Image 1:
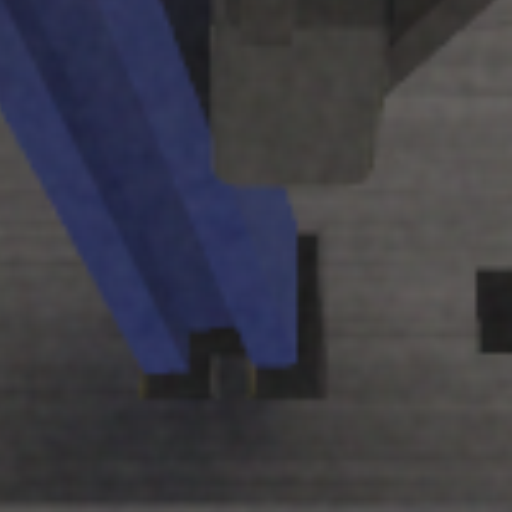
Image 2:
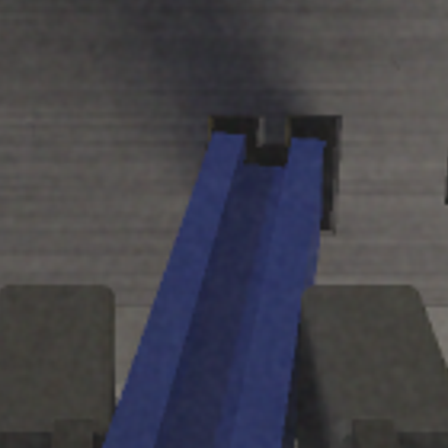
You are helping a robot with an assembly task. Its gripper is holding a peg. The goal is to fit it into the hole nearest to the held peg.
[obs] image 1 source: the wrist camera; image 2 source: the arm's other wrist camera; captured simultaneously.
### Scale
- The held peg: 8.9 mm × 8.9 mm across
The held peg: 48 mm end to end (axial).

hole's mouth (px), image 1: (232, 310)
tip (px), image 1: (221, 297)
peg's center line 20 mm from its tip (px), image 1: (151, 136)
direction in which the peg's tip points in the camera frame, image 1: [0.18, 0.31, 0.93]
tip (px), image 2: (266, 188)
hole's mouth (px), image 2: (272, 176)
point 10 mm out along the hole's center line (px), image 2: (285, 234)
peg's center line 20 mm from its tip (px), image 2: (240, 302)
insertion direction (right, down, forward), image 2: [0.00, -0.32, 0.95]
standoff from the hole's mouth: 2 mm
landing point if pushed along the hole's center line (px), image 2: (264, 176)
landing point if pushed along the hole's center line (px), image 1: (220, 310)
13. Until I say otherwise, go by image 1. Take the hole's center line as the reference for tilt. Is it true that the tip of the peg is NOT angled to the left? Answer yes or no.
yes
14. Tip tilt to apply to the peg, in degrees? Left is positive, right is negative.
+10°
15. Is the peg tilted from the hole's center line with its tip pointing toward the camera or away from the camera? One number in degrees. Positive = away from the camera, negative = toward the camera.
-3
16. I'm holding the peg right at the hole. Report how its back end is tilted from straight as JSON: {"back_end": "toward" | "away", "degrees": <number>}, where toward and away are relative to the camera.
{"back_end": "away", "degrees": 3}
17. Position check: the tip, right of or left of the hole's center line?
left
